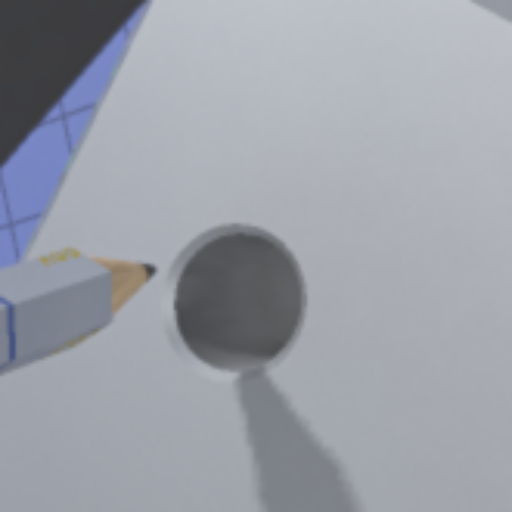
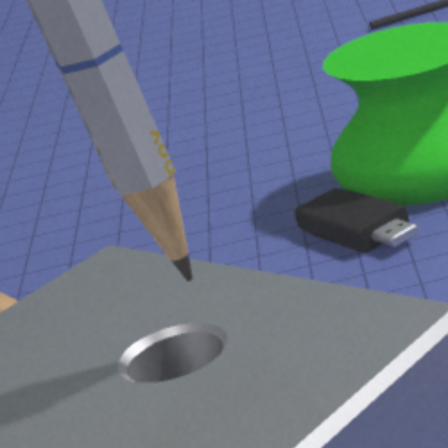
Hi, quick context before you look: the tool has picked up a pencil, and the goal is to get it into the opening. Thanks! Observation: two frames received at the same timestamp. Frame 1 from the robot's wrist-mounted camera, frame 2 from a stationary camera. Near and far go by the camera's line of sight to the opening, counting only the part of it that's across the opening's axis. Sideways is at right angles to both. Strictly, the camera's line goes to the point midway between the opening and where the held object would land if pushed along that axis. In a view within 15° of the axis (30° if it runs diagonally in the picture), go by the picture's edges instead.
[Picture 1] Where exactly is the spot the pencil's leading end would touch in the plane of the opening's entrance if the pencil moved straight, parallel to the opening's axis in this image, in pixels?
[196, 263]

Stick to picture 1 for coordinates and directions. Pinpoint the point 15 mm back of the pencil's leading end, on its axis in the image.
[84, 293]

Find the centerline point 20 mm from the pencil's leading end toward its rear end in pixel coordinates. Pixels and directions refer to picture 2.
[137, 163]

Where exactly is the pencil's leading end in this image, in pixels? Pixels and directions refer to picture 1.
[153, 269]

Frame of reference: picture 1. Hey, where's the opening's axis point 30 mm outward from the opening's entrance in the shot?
[89, 330]

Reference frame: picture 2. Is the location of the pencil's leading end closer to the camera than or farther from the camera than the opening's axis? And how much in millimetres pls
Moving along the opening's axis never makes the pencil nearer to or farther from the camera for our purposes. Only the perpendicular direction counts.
2.3 mm farther

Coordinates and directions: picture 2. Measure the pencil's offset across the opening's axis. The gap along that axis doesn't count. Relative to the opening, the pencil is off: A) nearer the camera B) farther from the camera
B

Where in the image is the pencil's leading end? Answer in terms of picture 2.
[189, 279]

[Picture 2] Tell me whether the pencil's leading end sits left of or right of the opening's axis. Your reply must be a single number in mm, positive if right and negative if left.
5.7

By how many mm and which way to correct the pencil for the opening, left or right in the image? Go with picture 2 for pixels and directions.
5.7 mm left

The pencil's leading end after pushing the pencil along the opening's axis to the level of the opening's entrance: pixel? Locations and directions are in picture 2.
[207, 333]

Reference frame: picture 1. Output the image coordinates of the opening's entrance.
[232, 304]

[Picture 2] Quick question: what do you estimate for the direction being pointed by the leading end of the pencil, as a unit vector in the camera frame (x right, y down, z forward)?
[0.23, 0.82, 0.52]

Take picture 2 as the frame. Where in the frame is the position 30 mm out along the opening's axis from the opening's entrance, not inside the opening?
[110, 173]

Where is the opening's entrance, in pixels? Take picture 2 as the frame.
[173, 351]

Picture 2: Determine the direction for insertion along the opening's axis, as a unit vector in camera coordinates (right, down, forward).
[0.15, 0.86, 0.49]

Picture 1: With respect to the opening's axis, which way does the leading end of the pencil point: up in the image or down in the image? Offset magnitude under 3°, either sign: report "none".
Up

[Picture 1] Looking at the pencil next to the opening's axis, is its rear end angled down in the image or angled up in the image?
Down
